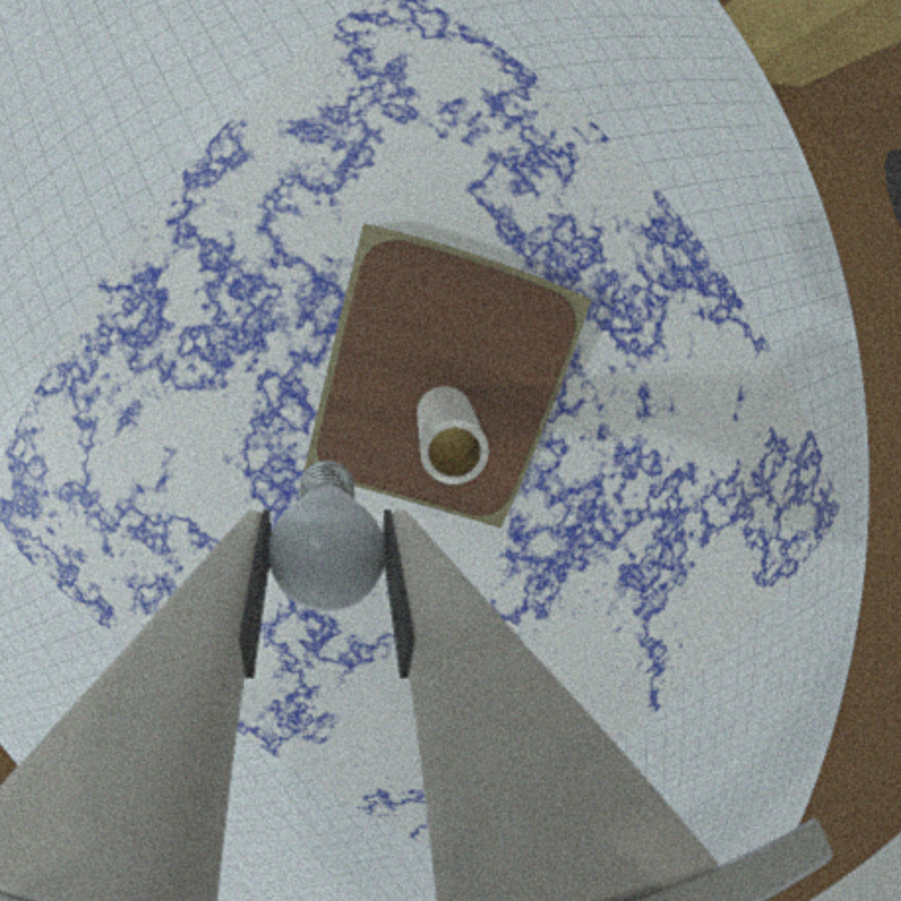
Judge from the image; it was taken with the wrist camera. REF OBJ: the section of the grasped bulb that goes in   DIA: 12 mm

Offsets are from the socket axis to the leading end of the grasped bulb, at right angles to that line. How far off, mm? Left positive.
29.3 mm
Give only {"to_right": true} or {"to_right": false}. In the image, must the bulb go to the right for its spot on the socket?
{"to_right": true}
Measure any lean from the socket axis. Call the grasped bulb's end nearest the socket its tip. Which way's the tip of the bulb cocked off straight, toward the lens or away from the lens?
Toward
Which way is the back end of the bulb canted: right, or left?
It's canted right.
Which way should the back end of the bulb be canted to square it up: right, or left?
It should be canted left.
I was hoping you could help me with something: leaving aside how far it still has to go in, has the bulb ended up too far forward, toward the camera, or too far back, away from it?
back
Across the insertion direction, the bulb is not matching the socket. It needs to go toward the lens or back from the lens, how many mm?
Toward the lens, 2.4 mm.
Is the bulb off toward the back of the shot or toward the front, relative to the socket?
Toward the back
